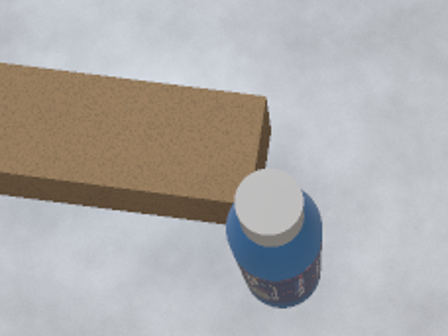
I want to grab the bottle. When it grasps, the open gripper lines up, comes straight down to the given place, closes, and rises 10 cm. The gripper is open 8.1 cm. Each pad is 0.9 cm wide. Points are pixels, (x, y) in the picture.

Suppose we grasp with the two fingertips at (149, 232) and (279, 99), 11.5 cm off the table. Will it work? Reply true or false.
false
